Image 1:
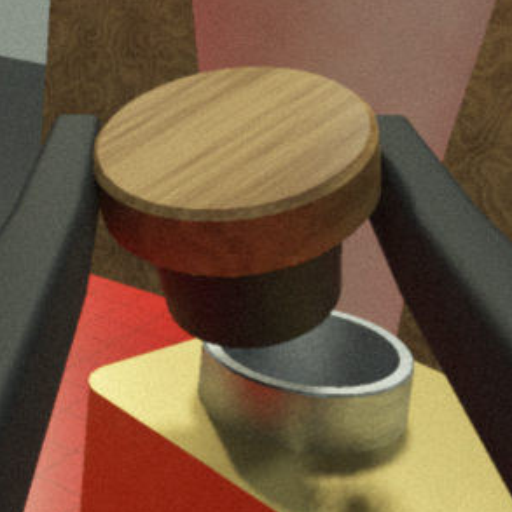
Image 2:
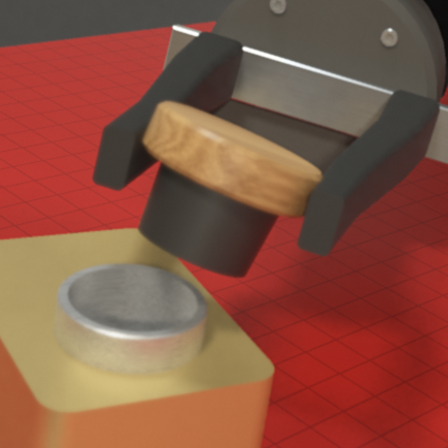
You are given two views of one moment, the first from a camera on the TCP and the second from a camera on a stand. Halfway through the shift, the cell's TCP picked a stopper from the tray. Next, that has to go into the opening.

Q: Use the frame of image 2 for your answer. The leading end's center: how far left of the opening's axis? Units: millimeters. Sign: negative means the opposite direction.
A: -11.0
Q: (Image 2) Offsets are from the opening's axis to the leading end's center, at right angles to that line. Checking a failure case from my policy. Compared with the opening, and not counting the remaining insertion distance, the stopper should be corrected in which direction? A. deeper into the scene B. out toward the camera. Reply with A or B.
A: B
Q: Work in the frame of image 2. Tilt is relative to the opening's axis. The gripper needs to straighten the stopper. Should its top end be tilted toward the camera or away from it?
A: toward
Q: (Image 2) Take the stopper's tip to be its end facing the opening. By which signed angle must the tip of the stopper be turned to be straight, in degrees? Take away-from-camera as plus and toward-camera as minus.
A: +14°
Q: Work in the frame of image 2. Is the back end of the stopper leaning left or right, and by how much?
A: Right, 16°
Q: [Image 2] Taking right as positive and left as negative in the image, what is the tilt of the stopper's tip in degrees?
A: -16°
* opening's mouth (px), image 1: (307, 344)
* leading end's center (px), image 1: (252, 287)
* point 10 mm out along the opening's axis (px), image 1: (314, 281)
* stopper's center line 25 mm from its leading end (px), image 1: (232, 136)
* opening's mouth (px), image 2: (133, 298)
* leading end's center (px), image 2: (192, 250)
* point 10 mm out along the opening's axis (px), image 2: (138, 255)
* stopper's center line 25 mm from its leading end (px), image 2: (241, 141)
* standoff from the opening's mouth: 10.7 mm
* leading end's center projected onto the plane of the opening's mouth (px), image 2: (186, 295)
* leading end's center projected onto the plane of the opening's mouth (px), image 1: (245, 358)
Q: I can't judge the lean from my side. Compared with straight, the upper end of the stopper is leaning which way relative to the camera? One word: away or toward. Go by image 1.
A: toward
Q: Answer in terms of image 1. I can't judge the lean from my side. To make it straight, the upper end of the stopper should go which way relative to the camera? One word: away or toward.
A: away
